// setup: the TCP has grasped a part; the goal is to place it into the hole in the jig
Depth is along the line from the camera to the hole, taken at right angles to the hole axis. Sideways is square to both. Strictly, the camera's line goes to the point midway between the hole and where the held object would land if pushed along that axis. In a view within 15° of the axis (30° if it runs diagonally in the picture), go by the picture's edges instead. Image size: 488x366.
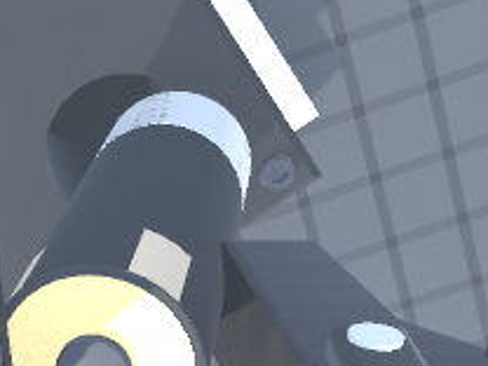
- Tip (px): (176, 161)
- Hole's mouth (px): (121, 148)
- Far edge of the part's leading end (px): (208, 223)
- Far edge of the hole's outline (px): (156, 210)
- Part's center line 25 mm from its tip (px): (154, 217)
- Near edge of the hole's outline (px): (84, 84)
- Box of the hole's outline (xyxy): [45, 73, 196, 220]
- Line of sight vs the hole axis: 18 degrees
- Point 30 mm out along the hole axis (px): (153, 213)
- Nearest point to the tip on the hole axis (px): (128, 162)
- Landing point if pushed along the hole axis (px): (167, 147)
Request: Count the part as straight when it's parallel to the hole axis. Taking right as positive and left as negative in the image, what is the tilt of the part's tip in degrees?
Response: 14°
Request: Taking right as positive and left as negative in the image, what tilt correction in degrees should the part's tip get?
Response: -14°
